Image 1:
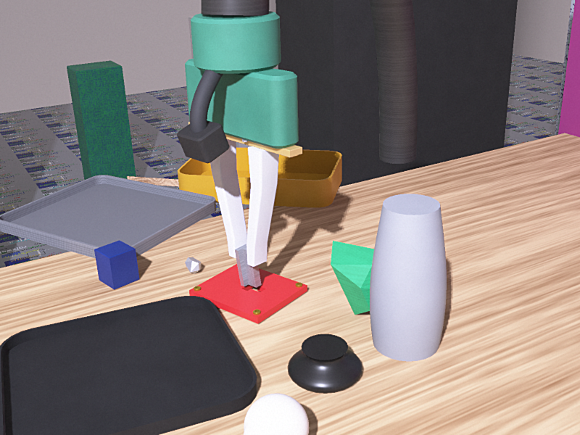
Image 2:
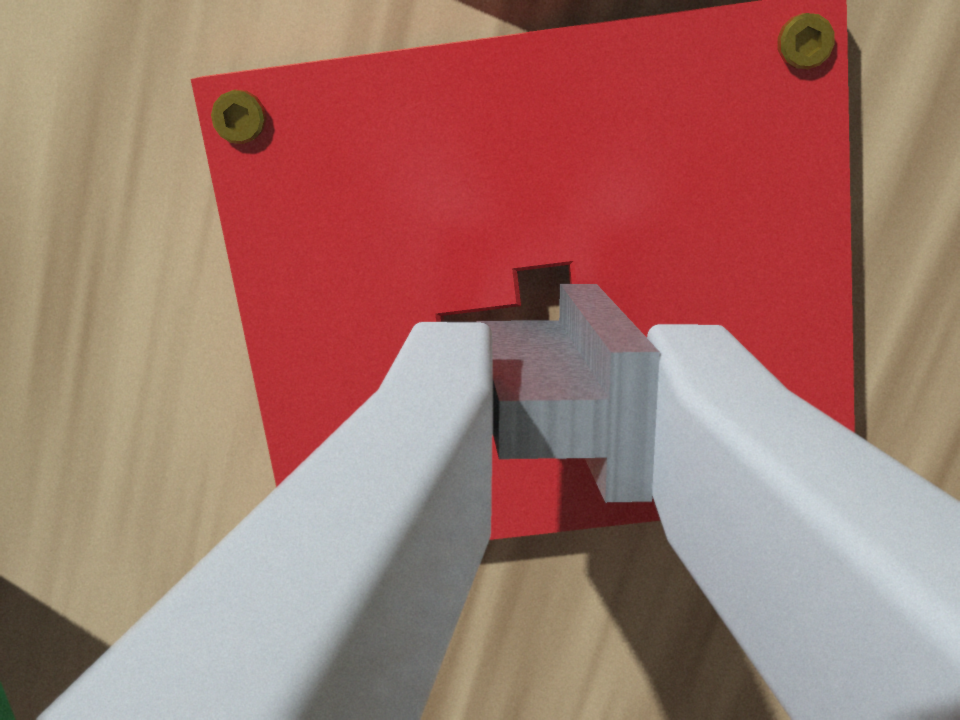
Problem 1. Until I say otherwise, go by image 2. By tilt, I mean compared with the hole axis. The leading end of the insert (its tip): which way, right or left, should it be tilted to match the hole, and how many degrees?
Right, 5°
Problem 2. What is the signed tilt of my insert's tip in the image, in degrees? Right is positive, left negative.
-5°
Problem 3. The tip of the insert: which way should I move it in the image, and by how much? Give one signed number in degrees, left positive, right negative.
-5°
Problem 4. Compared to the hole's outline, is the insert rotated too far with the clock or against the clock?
with
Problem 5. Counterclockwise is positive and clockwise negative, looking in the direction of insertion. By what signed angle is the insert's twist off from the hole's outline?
-8°
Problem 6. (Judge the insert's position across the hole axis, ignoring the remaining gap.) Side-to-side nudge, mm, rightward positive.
-3.4 mm
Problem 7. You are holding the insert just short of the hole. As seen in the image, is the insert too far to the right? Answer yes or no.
Yes
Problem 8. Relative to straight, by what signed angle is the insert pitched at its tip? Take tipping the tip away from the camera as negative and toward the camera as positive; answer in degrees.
-3°
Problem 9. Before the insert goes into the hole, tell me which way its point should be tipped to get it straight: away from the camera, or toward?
Toward
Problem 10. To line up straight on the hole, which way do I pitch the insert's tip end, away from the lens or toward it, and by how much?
Toward the lens, 3°
